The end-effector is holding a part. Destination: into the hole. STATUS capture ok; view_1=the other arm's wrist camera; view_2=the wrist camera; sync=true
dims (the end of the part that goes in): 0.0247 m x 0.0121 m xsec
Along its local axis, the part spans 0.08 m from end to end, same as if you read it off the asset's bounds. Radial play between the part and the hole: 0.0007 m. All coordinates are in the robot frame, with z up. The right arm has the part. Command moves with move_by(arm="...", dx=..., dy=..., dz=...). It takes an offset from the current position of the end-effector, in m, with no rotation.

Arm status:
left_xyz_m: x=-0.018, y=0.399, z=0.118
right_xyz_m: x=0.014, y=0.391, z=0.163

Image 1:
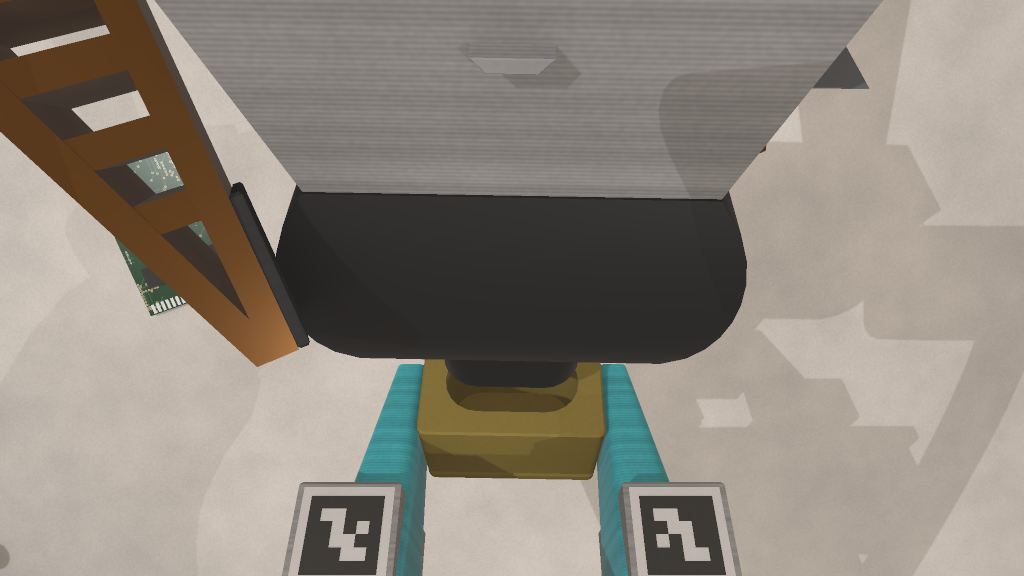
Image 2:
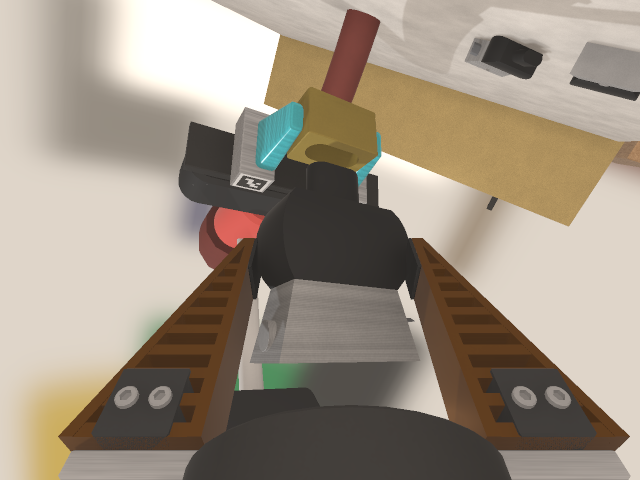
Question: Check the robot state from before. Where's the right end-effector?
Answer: x=0.014, y=0.391, z=0.163
